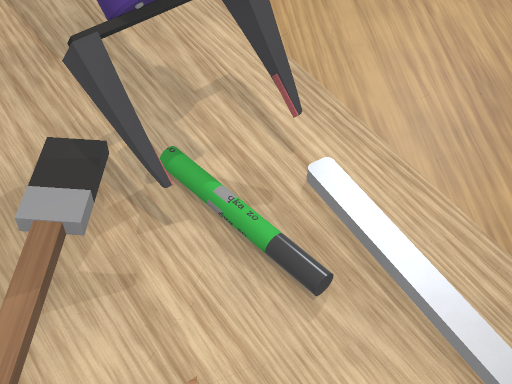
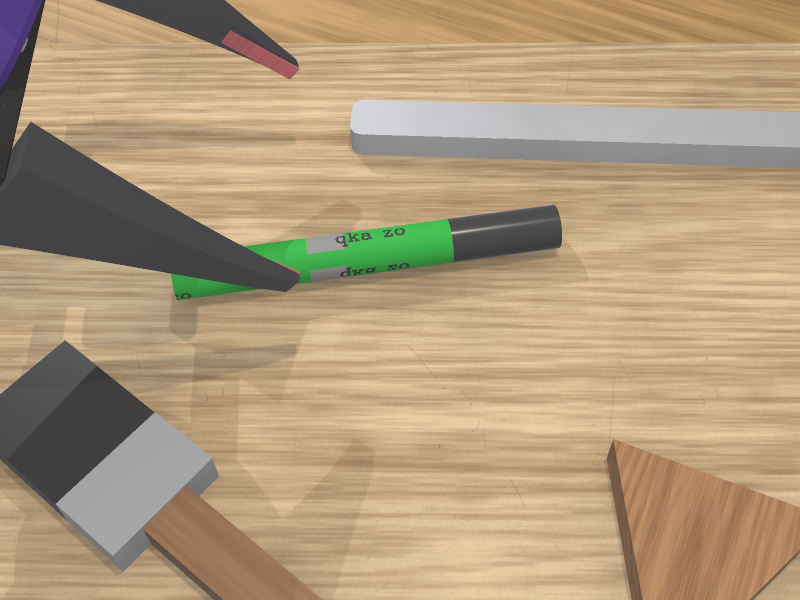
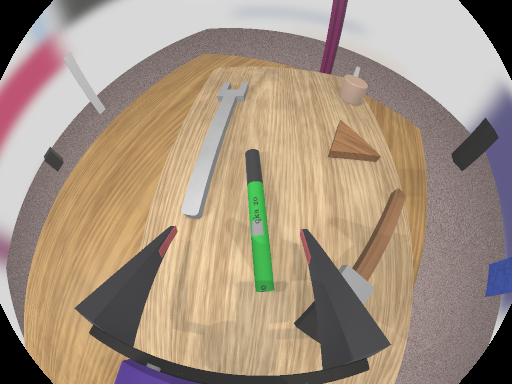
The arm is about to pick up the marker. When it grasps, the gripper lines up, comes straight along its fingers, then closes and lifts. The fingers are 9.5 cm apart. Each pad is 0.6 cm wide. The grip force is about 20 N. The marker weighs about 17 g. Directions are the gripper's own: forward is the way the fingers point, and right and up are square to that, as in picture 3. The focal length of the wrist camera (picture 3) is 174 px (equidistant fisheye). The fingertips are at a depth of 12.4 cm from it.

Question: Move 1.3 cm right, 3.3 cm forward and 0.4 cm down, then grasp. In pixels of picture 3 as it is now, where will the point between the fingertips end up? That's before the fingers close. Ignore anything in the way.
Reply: (255, 212)

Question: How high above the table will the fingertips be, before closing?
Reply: 1.3 cm

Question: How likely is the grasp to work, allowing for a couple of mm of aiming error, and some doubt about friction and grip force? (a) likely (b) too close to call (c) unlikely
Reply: b

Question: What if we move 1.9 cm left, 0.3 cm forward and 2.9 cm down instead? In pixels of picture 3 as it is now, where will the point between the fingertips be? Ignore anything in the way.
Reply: (216, 254)

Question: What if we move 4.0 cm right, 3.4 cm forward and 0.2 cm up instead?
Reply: (285, 206)

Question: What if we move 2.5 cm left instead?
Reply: (203, 230)

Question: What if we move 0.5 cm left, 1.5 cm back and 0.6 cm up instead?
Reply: (224, 238)
